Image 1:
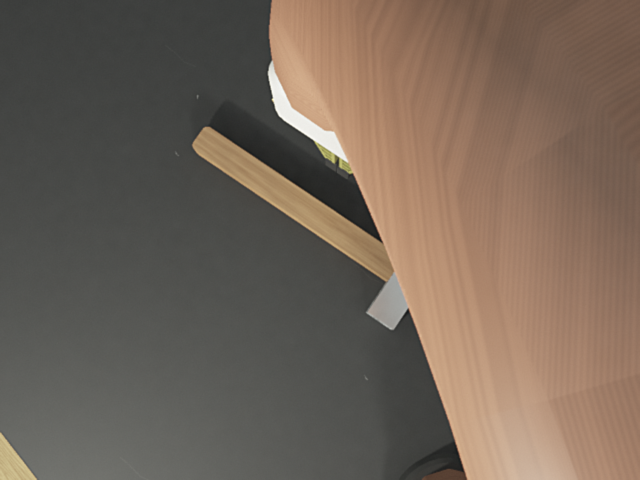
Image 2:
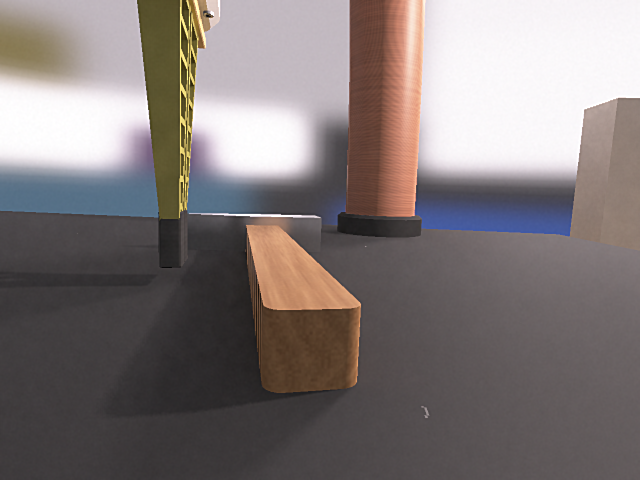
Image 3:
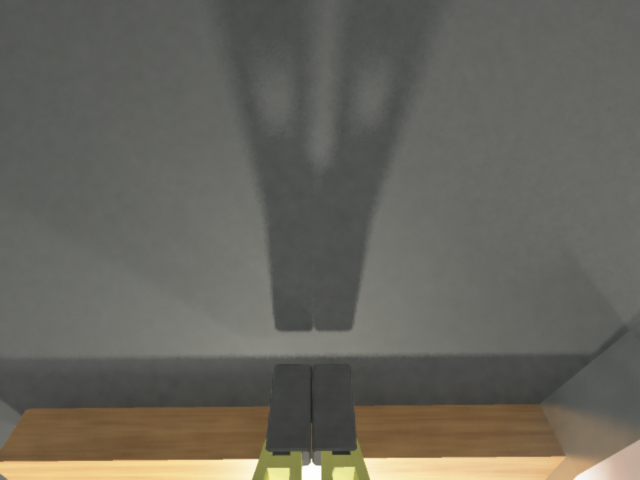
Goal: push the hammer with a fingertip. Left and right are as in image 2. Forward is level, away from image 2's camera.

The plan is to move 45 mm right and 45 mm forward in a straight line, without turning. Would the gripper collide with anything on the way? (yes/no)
yes
